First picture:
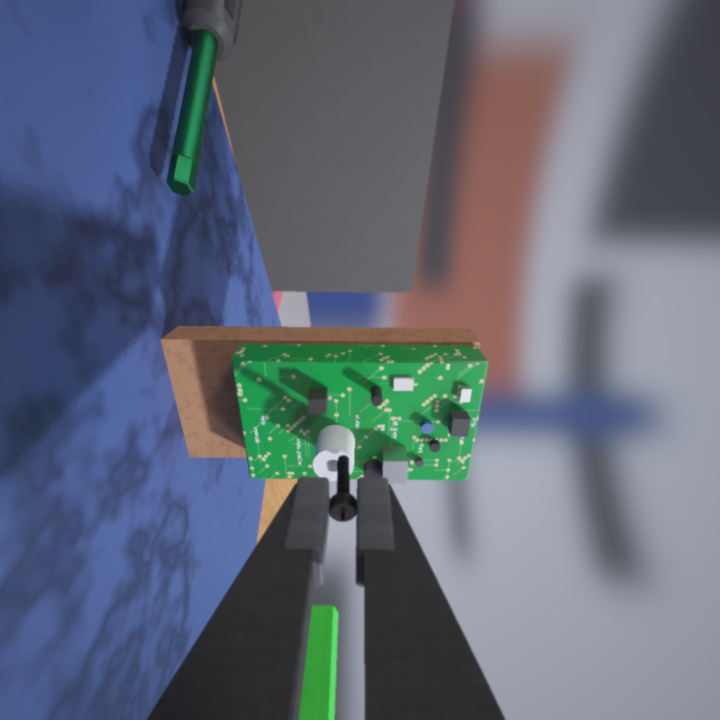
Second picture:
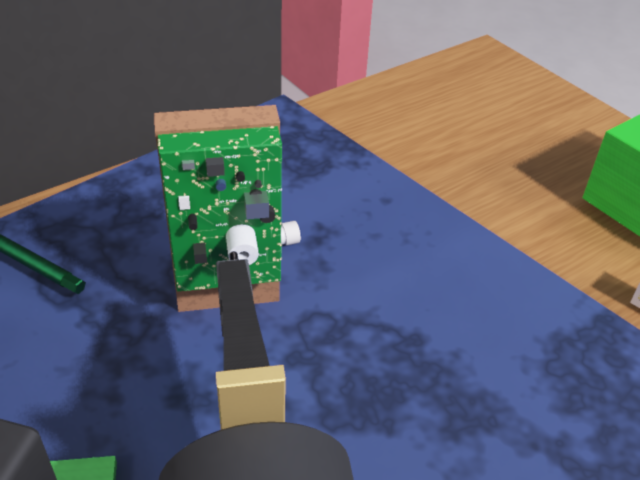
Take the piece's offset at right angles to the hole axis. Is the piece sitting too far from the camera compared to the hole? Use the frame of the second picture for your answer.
No
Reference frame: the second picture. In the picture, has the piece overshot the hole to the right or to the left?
It has overshot to the left.
